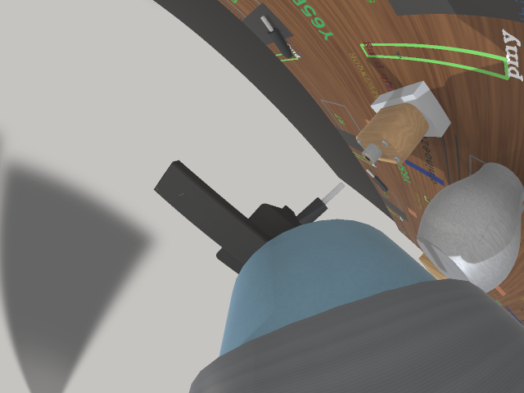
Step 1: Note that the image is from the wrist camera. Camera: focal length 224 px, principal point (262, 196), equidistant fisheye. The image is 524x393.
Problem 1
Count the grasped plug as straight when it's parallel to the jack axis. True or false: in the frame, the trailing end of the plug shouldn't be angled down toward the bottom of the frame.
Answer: False
